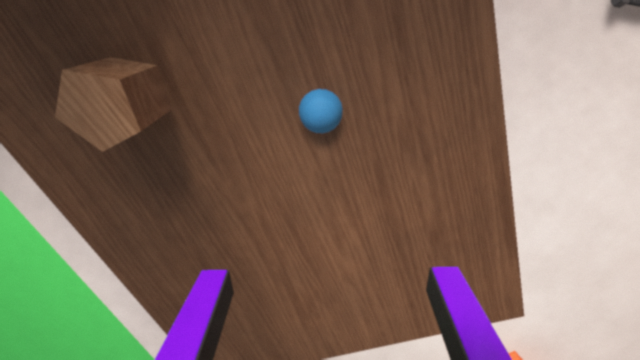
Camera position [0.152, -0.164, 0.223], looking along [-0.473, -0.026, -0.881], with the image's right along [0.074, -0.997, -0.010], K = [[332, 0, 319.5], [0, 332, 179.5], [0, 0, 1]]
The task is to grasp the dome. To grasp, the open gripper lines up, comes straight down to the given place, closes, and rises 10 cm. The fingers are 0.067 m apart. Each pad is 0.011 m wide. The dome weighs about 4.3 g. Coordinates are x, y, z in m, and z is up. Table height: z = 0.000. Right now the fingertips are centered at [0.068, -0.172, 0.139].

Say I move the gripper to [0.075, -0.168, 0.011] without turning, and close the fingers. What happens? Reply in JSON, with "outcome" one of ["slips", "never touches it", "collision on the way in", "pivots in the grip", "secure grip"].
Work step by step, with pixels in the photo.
Open fingertips: [270, 132] and [370, 130]
Their height above the table: 0.011 m
Way in: clear.
The fingers overlap it by 0.003 m from their tips.
They meet a corner or a slope.
That's too steep for friction to hold.
Answer: {"outcome": "slips"}

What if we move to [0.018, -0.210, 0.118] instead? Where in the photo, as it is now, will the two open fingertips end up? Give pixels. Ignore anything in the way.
[327, 329] and [469, 327]

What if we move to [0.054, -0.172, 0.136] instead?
[235, 302] and [416, 300]

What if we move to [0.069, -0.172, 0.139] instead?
[231, 279] and [428, 276]

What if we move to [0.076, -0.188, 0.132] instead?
[280, 250] and [470, 248]

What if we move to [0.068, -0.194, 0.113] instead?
[299, 238] and [461, 235]

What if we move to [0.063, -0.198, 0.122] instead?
[306, 261] and [475, 259]
